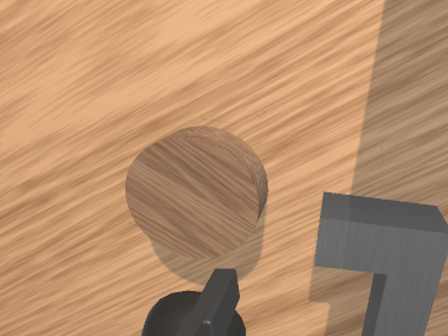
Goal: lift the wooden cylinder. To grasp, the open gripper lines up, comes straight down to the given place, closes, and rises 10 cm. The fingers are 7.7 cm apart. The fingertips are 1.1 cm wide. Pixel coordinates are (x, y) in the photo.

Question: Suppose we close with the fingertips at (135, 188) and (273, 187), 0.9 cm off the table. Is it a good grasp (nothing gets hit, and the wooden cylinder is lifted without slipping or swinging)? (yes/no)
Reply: yes
